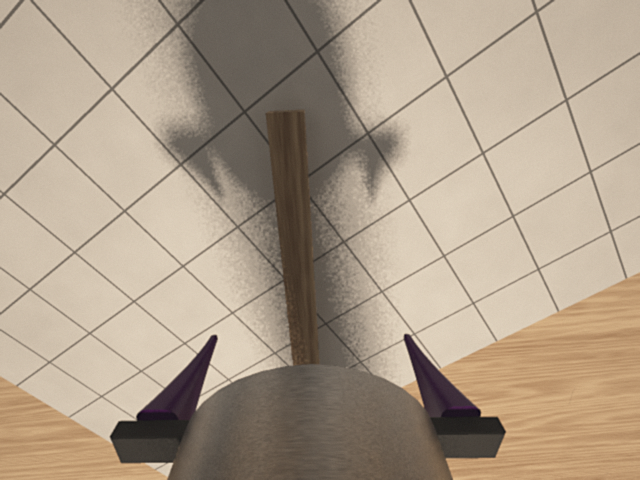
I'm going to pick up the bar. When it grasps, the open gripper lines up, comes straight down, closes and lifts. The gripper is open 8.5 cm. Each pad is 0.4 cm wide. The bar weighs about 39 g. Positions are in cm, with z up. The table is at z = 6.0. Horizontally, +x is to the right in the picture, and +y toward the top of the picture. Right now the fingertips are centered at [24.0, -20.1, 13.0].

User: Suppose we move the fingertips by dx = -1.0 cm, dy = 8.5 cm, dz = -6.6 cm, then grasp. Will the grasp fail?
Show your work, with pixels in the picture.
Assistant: Open fingertips: [209, 123] and [371, 125]
Their height above the table: 0.4 cm
Way in: clear.
The fingers overlap it by 1.0 cm from their tips.
Width at the pads: 1.8 cm
Once gripped, the pads press on it head-on.
Weight: about 39 g
Center of mass: [301, 302], 11.3 cm horizontally from the middle of where it's gripped
The pads can hold that.
Answer: No.

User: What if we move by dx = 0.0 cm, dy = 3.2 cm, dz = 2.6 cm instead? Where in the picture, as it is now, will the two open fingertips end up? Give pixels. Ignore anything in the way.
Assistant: [183, 317] and [433, 316]

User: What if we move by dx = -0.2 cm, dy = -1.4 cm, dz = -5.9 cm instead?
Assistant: [242, 289] and [375, 289]

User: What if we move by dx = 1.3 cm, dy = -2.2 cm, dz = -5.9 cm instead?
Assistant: [266, 298] and [396, 298]

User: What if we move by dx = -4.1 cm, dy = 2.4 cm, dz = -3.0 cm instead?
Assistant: [145, 259] and [313, 259]
